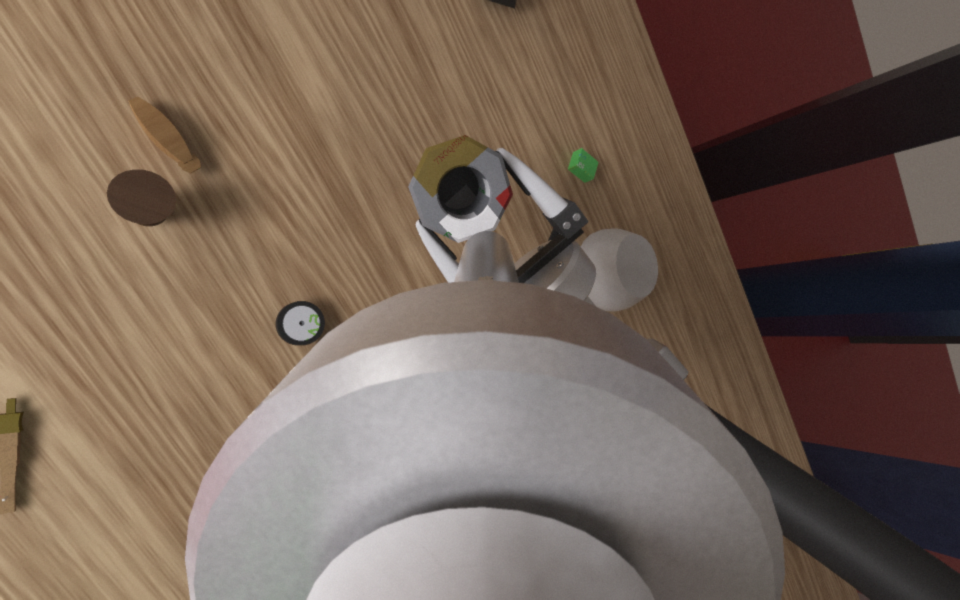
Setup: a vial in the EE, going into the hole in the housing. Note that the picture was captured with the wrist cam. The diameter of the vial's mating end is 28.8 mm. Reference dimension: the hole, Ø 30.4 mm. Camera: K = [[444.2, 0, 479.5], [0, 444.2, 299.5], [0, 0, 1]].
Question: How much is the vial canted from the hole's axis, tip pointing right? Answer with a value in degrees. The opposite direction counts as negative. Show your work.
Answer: Tip at (486, 254)
50 mm back along its center line: (486, 276)
If it were straight, that would be at (500, 276)
The difference has a component of 13.6 px left
At about 2.05 px/mm, that's 13.6 / 2.05 = 6.6 mm
Its tail end leans asin(6.6 / 50) = 8° that way, so its tip points right
Final answer: +8

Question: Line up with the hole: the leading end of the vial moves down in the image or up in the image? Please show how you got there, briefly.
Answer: Tip at (486, 254), hole at (464, 193)
Gap along the axis ≈ 8.3 mm
Pushed straight in, it lands at (485, 252)
Its miss has a component of 59.0 px down in the image
Scale that way ≈ 1.69 px/mm
Offset = 59.0 / 1.69 = 34.9 mm
Final answer: up

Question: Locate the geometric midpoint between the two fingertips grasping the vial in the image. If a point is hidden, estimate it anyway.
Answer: (485, 324)

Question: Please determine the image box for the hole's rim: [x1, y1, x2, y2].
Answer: [438, 166, 490, 219]

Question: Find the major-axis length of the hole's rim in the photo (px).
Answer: 54 px

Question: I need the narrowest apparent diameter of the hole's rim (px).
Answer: 52 px

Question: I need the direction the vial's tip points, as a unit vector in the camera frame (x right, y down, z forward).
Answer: [0.02, -0.30, 0.95]
